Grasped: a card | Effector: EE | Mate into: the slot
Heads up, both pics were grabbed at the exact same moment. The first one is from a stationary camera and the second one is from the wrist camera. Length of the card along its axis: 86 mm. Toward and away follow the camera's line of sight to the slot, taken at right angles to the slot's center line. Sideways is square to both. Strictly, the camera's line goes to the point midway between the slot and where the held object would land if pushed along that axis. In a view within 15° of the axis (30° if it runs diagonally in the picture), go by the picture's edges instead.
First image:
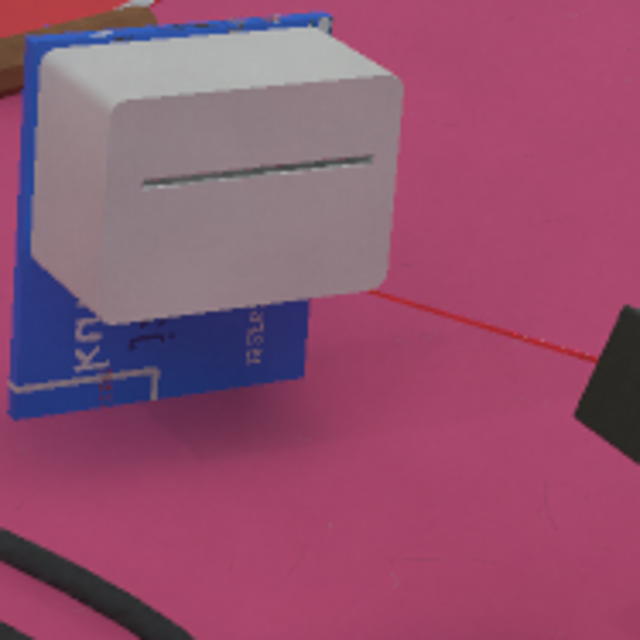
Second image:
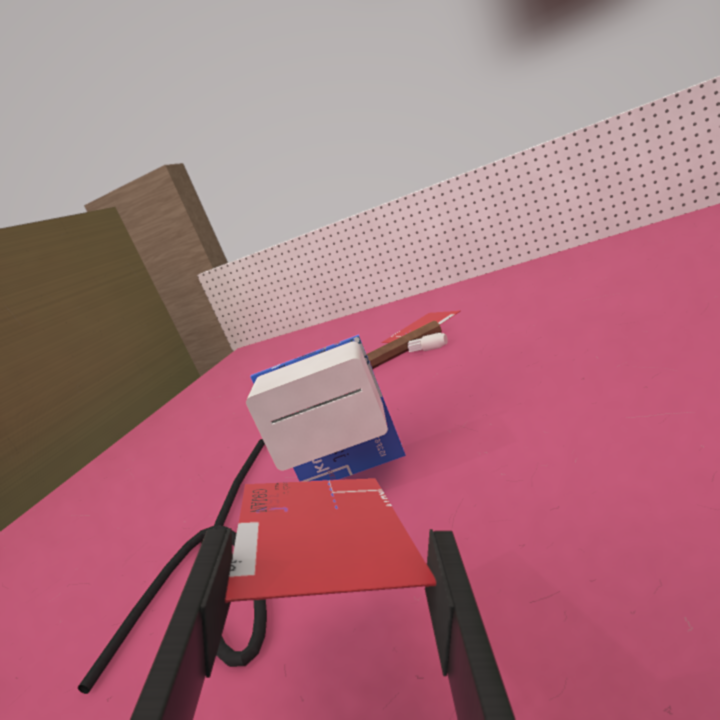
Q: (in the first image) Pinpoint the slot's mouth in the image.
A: (261, 171)
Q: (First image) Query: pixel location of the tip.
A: (468, 320)
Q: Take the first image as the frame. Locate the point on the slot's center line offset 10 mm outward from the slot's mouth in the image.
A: (283, 187)
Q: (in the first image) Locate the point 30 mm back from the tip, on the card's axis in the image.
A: (582, 355)
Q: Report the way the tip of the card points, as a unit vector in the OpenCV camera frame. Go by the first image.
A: [-0.62, -0.15, 0.77]
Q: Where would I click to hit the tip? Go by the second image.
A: (311, 482)
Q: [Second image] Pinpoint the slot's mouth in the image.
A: (316, 406)
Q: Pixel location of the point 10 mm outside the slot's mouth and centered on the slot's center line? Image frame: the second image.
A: (315, 413)
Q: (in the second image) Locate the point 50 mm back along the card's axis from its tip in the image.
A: (322, 532)
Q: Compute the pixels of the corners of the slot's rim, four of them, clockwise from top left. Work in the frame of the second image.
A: (272, 421), (359, 389), (360, 391), (273, 423)
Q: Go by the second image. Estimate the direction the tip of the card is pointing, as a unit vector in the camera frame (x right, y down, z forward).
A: [-0.16, -0.09, 0.98]
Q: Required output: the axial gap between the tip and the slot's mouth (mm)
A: 81.8 mm
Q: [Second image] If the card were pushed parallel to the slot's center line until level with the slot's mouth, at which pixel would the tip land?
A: (319, 407)
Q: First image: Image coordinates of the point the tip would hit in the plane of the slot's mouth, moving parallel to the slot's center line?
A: (267, 176)
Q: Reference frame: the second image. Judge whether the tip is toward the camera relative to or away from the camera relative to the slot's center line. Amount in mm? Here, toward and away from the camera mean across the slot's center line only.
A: Away, 0.3 mm
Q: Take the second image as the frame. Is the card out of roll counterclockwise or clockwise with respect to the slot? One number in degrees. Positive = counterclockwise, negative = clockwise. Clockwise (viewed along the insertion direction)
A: -22
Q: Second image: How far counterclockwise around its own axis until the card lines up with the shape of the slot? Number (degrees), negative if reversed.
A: 22
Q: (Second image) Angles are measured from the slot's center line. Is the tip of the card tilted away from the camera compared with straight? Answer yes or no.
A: yes
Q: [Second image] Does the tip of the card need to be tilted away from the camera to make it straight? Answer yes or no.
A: no
